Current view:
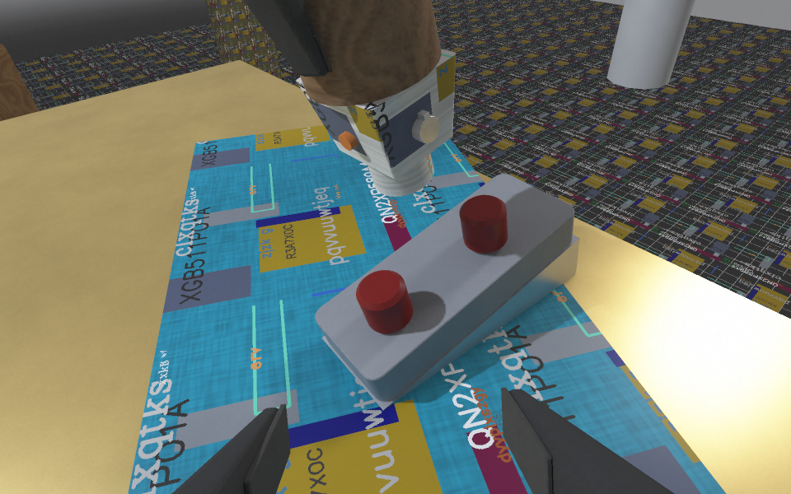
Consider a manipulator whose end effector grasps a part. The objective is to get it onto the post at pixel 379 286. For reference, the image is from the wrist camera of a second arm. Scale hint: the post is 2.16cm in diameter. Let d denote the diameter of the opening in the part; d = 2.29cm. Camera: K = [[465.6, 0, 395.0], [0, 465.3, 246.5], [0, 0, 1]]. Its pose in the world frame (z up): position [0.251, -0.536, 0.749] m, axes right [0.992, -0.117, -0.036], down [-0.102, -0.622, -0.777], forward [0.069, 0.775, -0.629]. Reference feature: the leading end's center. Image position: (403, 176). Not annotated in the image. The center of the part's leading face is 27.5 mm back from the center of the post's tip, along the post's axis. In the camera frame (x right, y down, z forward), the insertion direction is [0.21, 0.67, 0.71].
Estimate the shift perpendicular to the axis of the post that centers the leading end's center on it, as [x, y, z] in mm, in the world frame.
[-20.5, -32.7, -7.8]
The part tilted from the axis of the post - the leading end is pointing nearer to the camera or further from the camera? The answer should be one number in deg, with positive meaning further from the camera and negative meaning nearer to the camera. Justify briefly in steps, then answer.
Leading end at (403, 176)
50 mm back along its center line: (371, 65)
If it were straight, that would be at (375, 65)
The difference has a component of 1.5 px further from the camera
At about 1.27 px/mm, that's 1.5 / 1.27 = 1.2 mm
Its tail end leans asin(1.2 / 50) = 1° that way, so its leading end points nearer to the camera
Answer: -1
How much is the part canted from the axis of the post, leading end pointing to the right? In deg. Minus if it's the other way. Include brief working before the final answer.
Leading end at (403, 176)
50 mm back along its center line: (371, 65)
If it were straight, that would be at (375, 65)
The difference has a component of 3.9 px to the left
At about 2.85 px/mm, that's 3.9 / 2.85 = 1.4 mm
Its tail end leans asin(1.4 / 50) = 2° that way, so its leading end points to the right
Answer: 2
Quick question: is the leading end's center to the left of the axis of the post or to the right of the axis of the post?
right
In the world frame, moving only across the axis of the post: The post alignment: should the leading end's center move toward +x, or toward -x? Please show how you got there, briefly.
Move to the right ≈ -24.0 mm, along [0.98, 0.07, 0.20]
Move further from the camera ≈ -31.2 mm, along [-0.09, 0.99, 0.10]
x: -24.0 × 0.98 + -31.2 × -0.09 = -20.7 mm
Answer: -x
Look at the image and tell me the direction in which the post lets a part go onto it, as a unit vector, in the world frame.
[0.19, 0.11, -0.97]
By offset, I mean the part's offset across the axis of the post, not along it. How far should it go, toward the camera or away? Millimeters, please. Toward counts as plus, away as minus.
+31.2 mm
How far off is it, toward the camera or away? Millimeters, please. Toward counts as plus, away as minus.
-31.2 mm
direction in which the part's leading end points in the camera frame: [0.24, 0.67, 0.70]
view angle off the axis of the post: 40°
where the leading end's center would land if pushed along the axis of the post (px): (415, 222)
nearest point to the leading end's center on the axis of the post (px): (362, 242)
